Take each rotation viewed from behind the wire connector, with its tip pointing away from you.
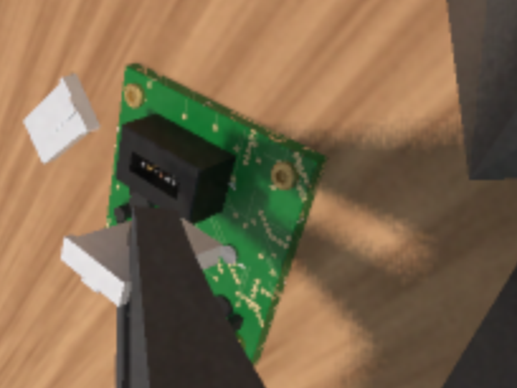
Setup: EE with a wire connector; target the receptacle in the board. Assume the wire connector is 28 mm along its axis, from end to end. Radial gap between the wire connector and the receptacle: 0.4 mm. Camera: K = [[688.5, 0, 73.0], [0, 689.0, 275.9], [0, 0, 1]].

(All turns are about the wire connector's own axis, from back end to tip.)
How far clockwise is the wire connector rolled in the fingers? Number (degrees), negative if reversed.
0

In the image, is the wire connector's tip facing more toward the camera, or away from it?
Away
